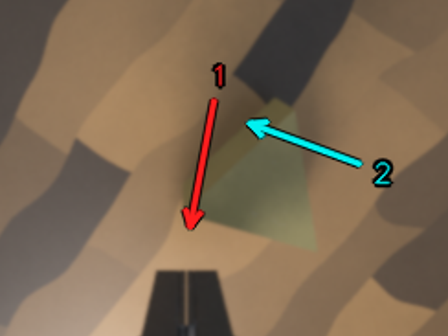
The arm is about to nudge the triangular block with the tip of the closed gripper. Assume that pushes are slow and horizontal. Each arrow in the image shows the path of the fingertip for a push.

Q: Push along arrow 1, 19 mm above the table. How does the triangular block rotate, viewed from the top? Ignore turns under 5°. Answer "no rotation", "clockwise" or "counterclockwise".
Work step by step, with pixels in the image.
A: The push goes from (213, 100) to (190, 226).
In the image, it goes mostly down.
The center of mass is at (256, 179).
The push's line passes left of the center of mass.
Pushing down, left of the center of mass, turns it counterclockwise.
Answer: counterclockwise
